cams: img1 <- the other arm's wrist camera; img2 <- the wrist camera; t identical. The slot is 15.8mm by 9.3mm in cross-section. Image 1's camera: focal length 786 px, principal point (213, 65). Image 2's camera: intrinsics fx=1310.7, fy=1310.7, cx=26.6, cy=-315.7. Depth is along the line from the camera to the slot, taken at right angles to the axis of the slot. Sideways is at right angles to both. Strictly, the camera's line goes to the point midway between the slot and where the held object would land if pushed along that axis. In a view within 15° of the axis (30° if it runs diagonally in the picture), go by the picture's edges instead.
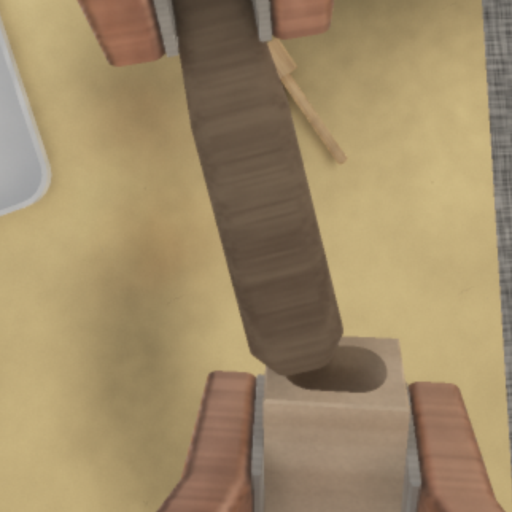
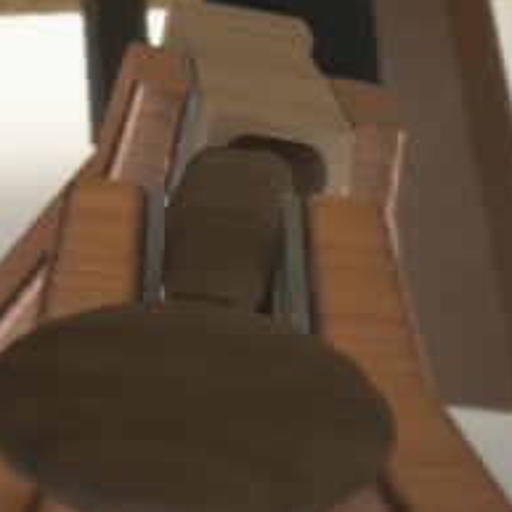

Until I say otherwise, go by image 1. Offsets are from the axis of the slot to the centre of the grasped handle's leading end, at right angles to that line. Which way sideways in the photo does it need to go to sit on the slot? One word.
right
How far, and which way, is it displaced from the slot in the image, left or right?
5 mm left
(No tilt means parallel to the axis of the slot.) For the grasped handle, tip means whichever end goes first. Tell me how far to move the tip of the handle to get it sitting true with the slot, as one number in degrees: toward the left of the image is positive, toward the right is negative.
14°
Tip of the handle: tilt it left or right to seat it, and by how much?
Left by 14°
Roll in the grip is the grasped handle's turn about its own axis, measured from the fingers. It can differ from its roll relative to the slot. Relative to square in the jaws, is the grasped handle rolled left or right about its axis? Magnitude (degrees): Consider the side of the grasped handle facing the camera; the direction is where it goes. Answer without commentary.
1° left
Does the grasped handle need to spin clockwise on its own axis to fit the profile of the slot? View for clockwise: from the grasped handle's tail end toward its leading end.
Yes
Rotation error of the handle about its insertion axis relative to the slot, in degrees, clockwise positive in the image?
-9
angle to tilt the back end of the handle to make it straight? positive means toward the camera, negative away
+14°
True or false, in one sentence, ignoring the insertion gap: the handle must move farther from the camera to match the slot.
True, it must move farther from the camera.
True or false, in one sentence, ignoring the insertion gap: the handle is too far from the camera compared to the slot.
False, it is not too far from the camera.
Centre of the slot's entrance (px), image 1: (334, 367)
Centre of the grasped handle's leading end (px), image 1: (302, 363)
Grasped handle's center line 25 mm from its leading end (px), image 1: (263, 208)
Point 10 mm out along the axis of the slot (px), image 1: (336, 316)
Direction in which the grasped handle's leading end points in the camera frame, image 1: [0.25, 0.96, 0.14]
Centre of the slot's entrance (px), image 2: (273, 170)
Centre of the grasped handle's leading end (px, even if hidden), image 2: (240, 173)
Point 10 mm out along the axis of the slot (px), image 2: (287, 203)
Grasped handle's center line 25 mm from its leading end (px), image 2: (232, 205)
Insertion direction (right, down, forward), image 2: [0.00, -0.08, 1.00]
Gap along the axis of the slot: 1 mm
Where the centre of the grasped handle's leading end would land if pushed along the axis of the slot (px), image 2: (239, 169)
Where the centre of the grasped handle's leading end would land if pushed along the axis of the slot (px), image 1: (302, 370)
